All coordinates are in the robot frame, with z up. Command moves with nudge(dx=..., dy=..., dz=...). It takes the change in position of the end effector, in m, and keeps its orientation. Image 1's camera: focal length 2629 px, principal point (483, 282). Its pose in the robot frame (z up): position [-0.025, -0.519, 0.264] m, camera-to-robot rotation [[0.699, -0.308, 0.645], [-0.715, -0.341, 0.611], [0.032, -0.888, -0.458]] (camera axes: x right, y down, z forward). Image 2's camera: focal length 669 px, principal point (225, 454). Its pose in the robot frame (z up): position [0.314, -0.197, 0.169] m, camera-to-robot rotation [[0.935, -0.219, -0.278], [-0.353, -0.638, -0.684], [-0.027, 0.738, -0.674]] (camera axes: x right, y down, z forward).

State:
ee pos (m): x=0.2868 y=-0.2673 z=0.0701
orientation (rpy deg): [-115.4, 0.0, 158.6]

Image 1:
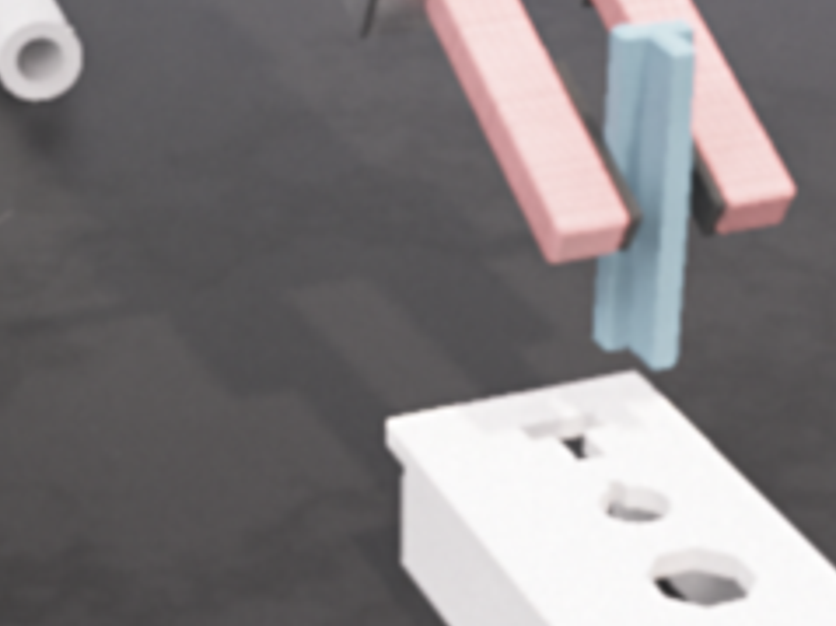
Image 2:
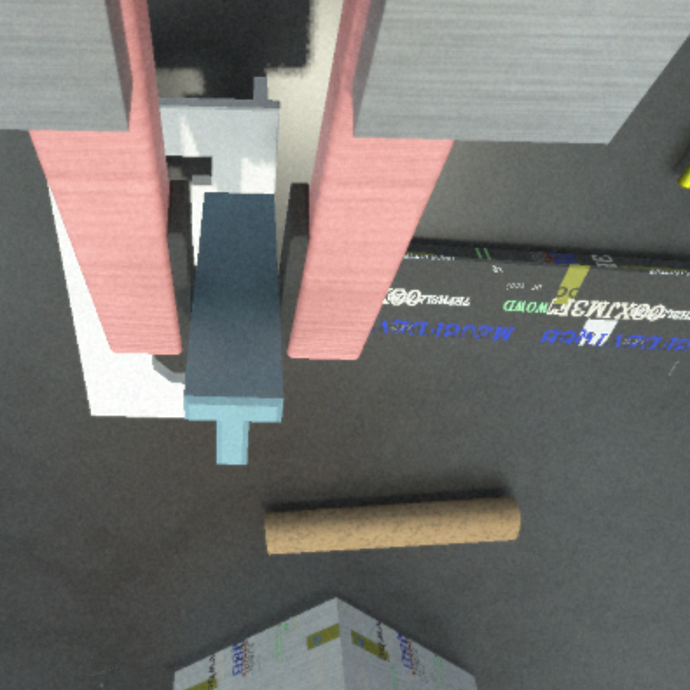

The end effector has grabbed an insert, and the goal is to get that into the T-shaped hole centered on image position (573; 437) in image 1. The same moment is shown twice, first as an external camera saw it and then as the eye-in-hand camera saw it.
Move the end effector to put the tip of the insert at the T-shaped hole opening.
nudge(dx=-0.0128, dy=0.0044, dz=-0.0142)
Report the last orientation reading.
[-115.4, 0.0, 158.6]
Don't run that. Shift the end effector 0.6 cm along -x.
nudge(dx=-0.0060, dy=0.0000, dz=0.0000)
